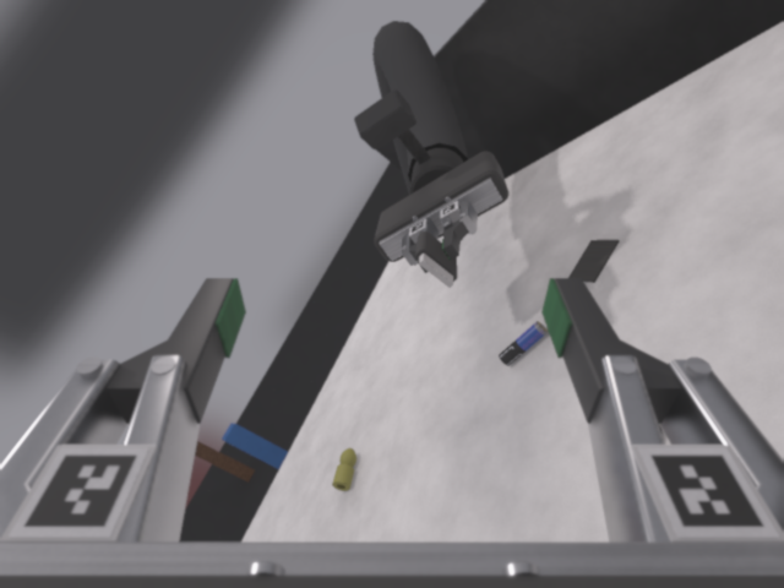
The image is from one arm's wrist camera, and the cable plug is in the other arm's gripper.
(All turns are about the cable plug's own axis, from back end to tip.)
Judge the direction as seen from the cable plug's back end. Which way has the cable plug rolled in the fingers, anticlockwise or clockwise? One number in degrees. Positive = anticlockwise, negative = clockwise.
-17
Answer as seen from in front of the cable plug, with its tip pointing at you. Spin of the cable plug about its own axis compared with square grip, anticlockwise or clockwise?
Anticlockwise
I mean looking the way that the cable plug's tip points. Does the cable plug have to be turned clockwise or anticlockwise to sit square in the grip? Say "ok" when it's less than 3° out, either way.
Anticlockwise
